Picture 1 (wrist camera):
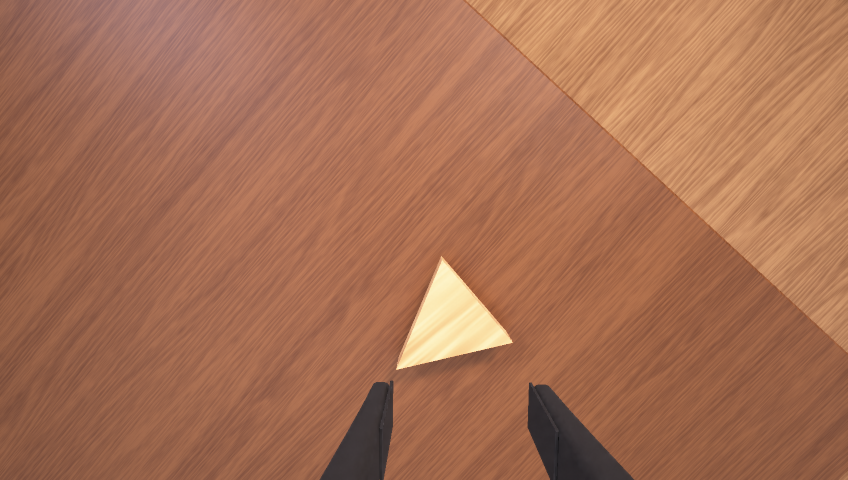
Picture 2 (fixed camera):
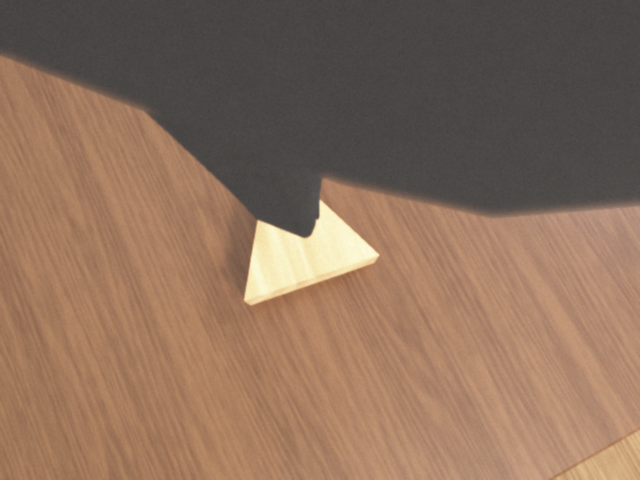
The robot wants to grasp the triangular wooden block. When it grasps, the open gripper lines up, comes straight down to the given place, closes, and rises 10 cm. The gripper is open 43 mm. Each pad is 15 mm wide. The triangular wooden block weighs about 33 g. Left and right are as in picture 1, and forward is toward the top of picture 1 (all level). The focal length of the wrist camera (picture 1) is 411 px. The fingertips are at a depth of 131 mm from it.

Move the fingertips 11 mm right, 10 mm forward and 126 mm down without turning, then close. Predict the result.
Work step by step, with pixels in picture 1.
Open fingertips: (429, 289) and (499, 290)
Their height above the table: 26 mm
Way in: clear.
Between the pads: nothing. They close 3 mm short of it.
Answer: The fingers miss it, and close on air.

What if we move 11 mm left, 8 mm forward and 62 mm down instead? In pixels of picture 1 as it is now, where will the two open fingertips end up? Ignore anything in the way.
(382, 322) and (474, 324)

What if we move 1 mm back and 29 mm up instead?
(380, 462) and (554, 466)
